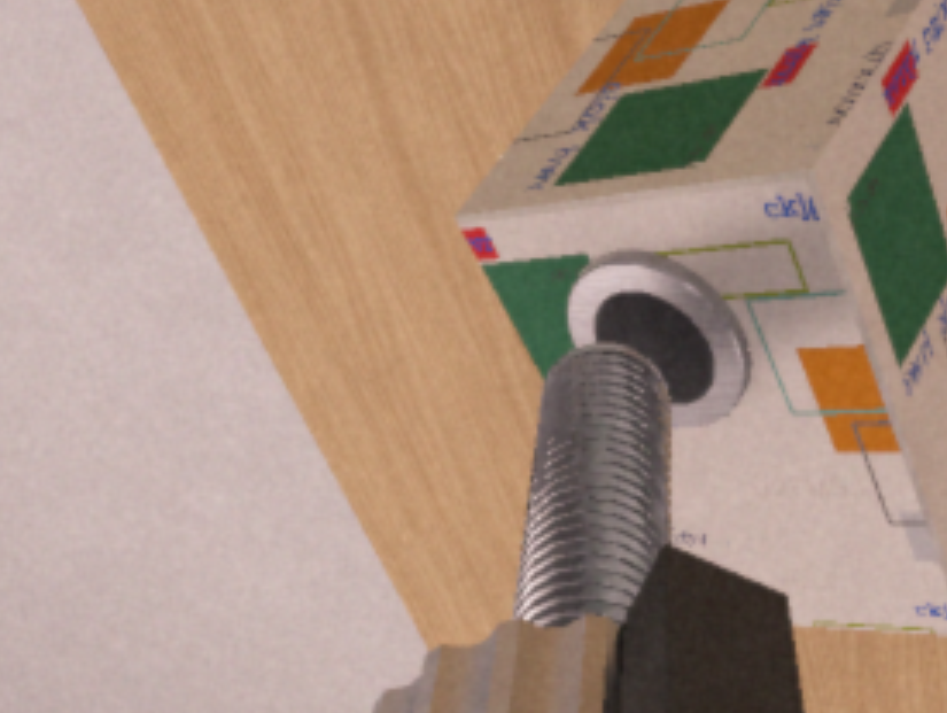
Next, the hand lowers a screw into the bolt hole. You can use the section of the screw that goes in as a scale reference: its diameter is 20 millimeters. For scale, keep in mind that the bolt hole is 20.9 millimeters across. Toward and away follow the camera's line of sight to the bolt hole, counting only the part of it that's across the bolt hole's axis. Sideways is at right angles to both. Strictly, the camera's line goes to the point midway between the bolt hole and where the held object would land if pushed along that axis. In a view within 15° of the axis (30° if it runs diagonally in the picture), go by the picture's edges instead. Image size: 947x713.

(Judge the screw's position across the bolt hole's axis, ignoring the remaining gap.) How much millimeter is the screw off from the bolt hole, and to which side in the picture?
1.5 mm to the left
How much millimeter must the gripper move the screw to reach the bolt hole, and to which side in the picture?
1.5 mm to the right
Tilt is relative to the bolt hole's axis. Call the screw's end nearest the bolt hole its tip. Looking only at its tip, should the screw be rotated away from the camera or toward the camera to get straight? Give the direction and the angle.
Toward the camera, 29°
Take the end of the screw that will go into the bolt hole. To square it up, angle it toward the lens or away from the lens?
Toward the lens
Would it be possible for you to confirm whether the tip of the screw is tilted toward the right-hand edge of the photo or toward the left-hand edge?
It is tilted toward the left-hand edge.
